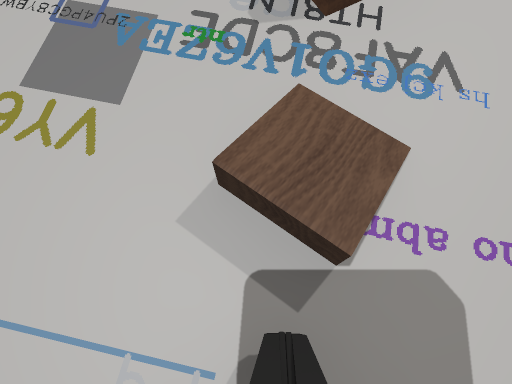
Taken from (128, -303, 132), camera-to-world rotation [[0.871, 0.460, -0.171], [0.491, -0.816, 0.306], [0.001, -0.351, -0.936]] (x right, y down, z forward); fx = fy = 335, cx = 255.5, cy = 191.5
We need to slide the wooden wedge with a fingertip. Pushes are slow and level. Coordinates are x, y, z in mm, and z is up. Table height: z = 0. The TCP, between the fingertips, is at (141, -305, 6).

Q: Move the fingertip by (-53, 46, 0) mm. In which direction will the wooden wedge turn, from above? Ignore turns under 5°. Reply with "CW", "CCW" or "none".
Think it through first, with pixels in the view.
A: The push goes from (283, 342) to (223, 168).
In the view, it goes mostly up.
The center of mass is at (307, 173).
The push's line passes left of the center of mass.
Pushing up, left of the center of mass, turns it clockwise.
Answer: CW
